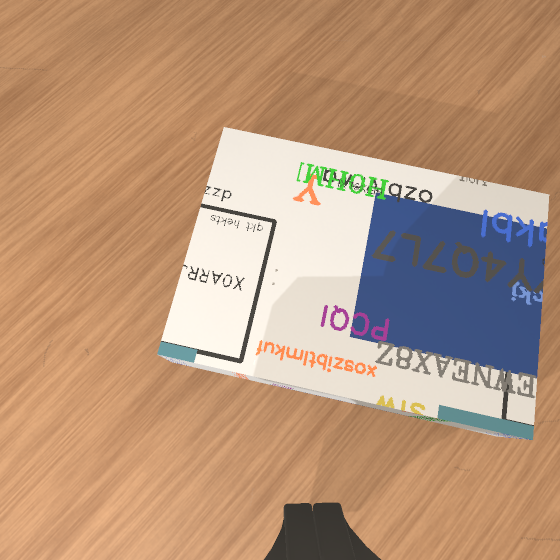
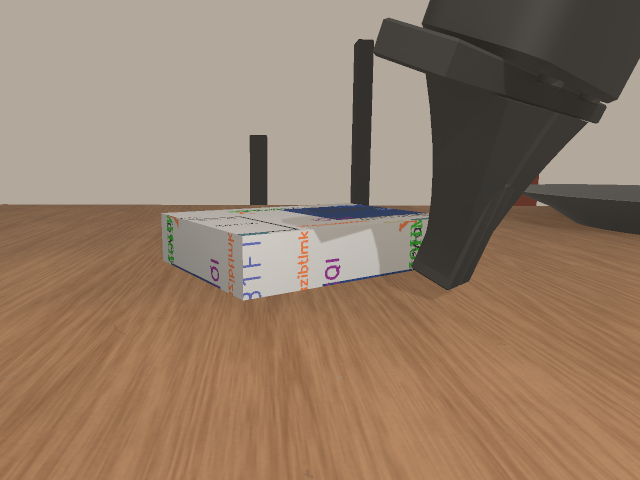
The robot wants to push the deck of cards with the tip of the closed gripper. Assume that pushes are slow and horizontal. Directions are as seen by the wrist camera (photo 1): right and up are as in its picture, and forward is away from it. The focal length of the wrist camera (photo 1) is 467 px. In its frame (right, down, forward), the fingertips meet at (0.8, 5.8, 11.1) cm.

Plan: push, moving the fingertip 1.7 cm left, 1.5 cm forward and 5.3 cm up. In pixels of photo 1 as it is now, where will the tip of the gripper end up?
(246, 299)

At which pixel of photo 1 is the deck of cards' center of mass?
(358, 279)

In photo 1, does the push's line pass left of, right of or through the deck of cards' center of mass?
Left of it

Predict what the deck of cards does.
It slides, and turns clockwise by about 25° (seen from above).
